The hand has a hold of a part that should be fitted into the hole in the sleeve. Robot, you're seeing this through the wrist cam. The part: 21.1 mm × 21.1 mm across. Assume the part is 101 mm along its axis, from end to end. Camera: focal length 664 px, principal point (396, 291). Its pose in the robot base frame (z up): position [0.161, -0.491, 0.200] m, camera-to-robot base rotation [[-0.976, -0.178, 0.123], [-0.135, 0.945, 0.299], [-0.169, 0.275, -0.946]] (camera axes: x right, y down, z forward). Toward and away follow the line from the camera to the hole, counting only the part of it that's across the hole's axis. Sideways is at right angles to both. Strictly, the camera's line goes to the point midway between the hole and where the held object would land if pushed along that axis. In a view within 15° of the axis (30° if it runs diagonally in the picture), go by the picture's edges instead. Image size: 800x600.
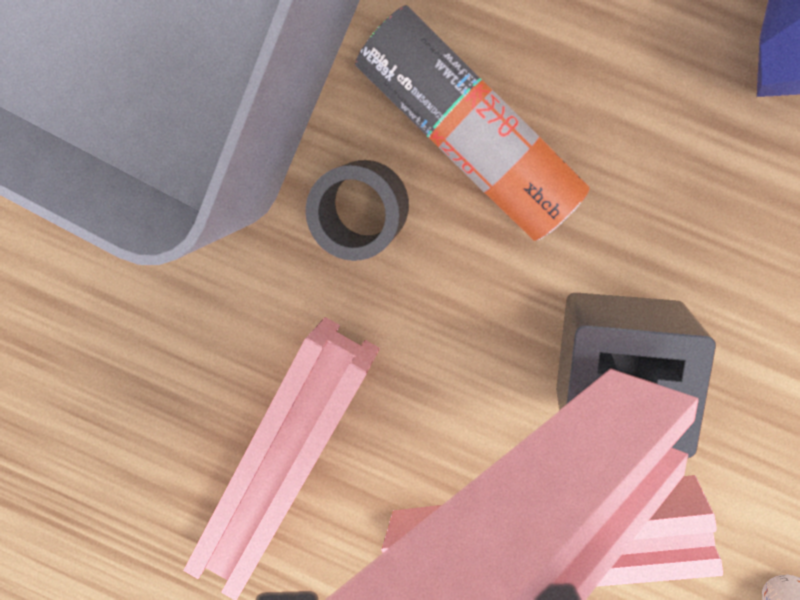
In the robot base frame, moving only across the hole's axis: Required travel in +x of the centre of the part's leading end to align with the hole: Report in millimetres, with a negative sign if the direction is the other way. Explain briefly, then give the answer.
Move right ≈ 0.1 mm, along [-0.84, -0.55, 0.00]
Move away from the camera ≈ -1.1 mm, along [-0.55, 0.84, 0.00]
x: 0.1 × -0.84 + -1.1 × -0.55 = 0.5 mm
Answer: +0.5
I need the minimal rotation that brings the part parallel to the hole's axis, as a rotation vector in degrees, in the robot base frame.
[9, -31, 0]
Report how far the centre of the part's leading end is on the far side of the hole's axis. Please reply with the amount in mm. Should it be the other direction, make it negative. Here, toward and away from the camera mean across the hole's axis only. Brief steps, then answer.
Tip at (647, 420), hole at (636, 393)
Gap along the axis ≈ 13.3 mm
Pushed straight in, it lands at (637, 397)
Its miss has a component of 3.9 px away from the camera
Scale that way ≈ 3.54 px/mm
Offset = 3.9 / 3.54 = 1.1 mm
Answer: +1.1
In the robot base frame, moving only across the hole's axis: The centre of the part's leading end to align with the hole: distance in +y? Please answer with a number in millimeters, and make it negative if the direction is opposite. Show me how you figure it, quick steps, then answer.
Move right ≈ 0.1 mm, along [-0.84, -0.55, 0.00]
Move away from the camera ≈ -1.1 mm, along [-0.55, 0.84, 0.00]
y: 0.1 × -0.55 + -1.1 × 0.84 = -1.0 mm
Answer: -1.0
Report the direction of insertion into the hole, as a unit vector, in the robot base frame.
[0.00, 0.00, -1.00]
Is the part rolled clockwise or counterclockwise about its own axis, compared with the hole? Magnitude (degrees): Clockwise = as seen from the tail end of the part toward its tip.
0°
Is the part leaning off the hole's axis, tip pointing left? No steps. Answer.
no
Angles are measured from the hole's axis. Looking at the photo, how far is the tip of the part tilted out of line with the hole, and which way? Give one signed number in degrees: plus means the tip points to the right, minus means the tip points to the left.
31°
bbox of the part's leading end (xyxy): [604, 371, 695, 470]
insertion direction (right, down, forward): [0.17, -0.27, 0.95]
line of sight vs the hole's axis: 26°
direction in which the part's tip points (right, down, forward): [0.67, -0.28, 0.69]
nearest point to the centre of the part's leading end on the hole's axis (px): (646, 416)
